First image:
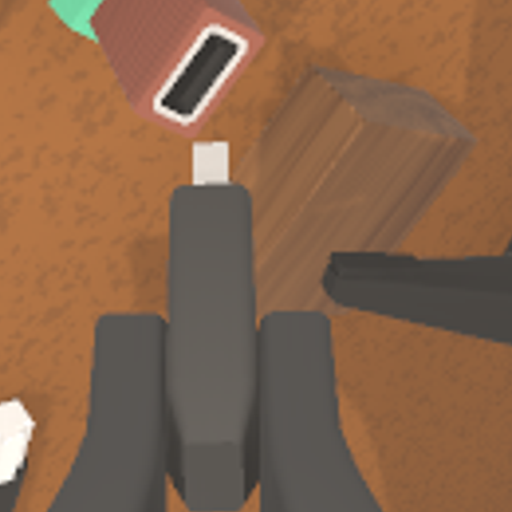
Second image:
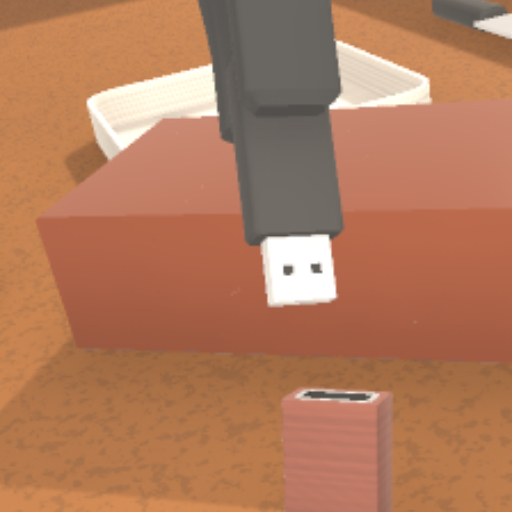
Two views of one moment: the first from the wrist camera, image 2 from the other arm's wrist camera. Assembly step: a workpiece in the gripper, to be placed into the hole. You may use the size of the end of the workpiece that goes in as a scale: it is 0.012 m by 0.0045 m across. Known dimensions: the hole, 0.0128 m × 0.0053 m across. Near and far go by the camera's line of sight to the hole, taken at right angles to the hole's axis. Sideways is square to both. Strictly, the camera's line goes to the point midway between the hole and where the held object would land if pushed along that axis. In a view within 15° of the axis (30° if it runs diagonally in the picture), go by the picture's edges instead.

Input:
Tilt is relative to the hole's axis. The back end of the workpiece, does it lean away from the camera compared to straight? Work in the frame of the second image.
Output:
Yes
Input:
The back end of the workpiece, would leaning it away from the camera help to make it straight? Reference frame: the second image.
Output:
No
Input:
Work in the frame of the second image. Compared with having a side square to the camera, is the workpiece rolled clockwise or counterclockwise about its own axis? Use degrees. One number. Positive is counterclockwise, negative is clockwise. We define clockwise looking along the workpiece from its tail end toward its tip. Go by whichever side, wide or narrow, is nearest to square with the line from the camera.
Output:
18
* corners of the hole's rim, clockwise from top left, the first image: [211, 30], [241, 46], [188, 118], [158, 104]
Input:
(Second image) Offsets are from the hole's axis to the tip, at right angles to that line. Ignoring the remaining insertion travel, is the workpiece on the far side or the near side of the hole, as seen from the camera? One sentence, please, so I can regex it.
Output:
It is on the far side.
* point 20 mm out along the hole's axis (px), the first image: [247, 154]
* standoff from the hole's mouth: 17.3 mm
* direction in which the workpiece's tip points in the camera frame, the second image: [0.12, 0.99, -0.09]
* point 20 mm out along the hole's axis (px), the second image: [334, 288]
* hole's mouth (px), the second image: [336, 395]
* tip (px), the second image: [302, 302]
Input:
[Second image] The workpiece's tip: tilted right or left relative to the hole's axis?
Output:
right
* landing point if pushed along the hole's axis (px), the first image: [173, 110]
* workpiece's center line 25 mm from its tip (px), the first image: [212, 308]
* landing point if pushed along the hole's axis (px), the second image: [305, 394]
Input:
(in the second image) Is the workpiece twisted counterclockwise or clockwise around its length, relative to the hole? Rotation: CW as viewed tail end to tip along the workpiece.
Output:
counterclockwise
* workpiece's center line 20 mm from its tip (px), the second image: [289, 196]
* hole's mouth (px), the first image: [199, 75]
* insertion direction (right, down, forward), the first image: [-0.30, -0.51, 0.81]
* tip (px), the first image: [211, 180]
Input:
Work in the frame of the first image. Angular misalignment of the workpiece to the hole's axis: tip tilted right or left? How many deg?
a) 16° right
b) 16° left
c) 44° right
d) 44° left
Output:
a
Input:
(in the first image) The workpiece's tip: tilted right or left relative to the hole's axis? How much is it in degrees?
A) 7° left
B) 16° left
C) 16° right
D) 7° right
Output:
C
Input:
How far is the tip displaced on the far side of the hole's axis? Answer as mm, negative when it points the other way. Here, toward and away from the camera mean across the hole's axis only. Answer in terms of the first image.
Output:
2.9
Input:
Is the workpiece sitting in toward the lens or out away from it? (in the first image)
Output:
out
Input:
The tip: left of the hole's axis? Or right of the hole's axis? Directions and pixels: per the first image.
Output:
left
